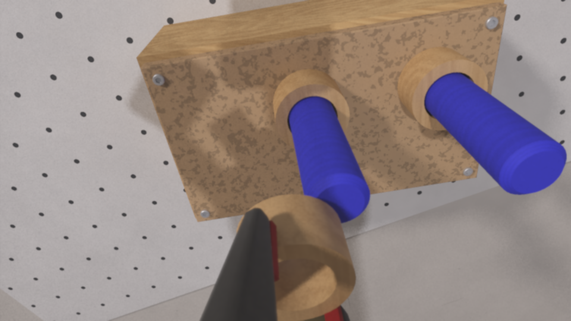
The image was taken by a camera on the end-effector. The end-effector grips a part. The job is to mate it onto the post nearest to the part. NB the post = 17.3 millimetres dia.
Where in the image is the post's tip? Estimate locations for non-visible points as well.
(339, 204)

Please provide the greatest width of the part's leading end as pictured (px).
105 px

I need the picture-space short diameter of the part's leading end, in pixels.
74 px

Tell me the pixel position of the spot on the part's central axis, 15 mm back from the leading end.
(294, 280)

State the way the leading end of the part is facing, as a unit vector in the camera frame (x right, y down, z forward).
[-0.07, -0.57, 0.82]

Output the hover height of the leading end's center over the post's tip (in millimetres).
1.8 mm

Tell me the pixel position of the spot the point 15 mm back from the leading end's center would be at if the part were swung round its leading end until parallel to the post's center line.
(294, 279)

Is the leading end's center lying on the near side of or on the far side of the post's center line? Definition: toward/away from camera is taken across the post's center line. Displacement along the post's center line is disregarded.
far side

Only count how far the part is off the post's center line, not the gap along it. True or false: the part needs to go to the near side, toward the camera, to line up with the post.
True

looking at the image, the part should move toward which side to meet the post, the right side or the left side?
the right side

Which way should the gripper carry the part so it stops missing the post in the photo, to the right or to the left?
It should carry it to the right.
